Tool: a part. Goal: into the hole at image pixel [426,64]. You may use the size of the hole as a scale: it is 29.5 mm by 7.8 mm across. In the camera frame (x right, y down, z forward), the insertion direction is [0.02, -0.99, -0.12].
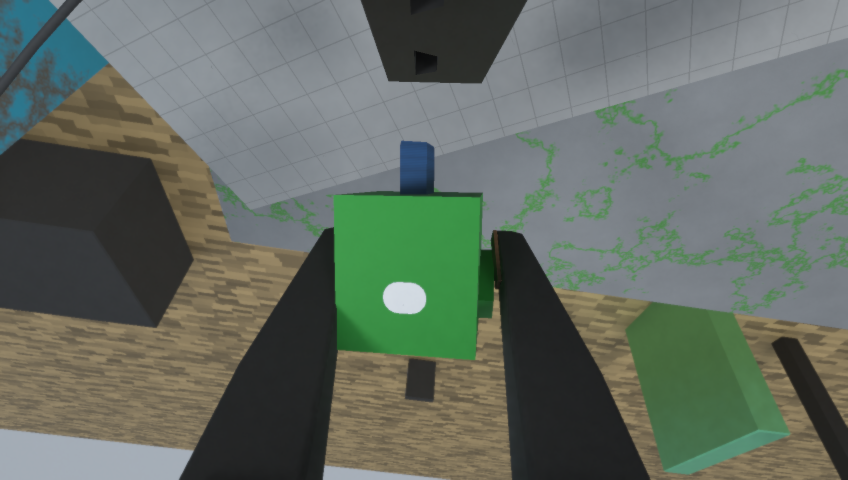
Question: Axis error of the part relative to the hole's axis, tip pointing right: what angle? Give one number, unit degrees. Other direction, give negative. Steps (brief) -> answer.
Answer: Tip at (420, 144)
50 mm back along its center line: (418, 304)
If it were straight, that would be at (416, 304)
The difference has a component of 1.9 px right
At about 3.13 px/mm, that's 1.9 / 3.13 = 0.6 mm
Its back end leans asin(0.6 / 50) = 1° that way, so its tip points left
Answer: -1
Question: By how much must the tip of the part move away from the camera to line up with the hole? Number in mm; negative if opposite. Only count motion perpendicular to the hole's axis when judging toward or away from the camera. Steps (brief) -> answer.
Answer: Tip at (420, 144), hole at (426, 64)
Gap along the axis ≈ 29.2 mm
Pushed straight in, it lands at (422, 43)
Its miss has a component of 20.3 px closer to the camera
Scale that way ≈ 0.96 px/mm
Offset = 20.3 / 0.96 = 21.1 mm
Answer: 21.1
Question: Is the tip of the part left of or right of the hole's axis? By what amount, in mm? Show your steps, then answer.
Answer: Tip at (420, 144), hole at (426, 64)
Gap along the axis ≈ 29.2 mm
Pushed straight in, it lands at (422, 43)
Its miss has a component of 4.0 px left
Scale that way ≈ 3.12 px/mm
Offset = 4.0 / 3.12 = 1.3 mm
Answer: 1.3 mm left
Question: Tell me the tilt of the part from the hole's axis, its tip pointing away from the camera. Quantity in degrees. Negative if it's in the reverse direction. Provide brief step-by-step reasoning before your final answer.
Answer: If it were straight, the part would be seen about 85° from end-on
It's seen about 85° from end-on
Its back end leans 85 - 85 = 0°
Answer: 0
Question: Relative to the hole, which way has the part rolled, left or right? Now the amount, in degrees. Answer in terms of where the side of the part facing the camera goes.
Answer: 9 degrees left
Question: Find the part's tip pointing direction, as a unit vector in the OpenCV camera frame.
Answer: [0.01, -0.99, -0.14]
